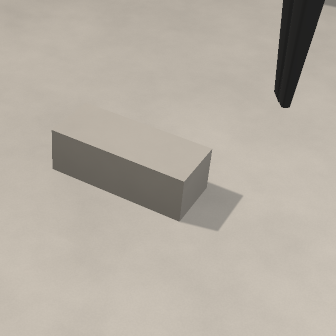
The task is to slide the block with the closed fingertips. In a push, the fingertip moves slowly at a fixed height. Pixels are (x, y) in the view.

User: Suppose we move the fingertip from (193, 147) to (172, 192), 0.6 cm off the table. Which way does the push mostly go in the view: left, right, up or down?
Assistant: down

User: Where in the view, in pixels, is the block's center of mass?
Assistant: (130, 159)

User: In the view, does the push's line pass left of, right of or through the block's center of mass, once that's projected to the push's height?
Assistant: Right of it

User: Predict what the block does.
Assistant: It slides, and turns clockwise by about 35° (seen from above).
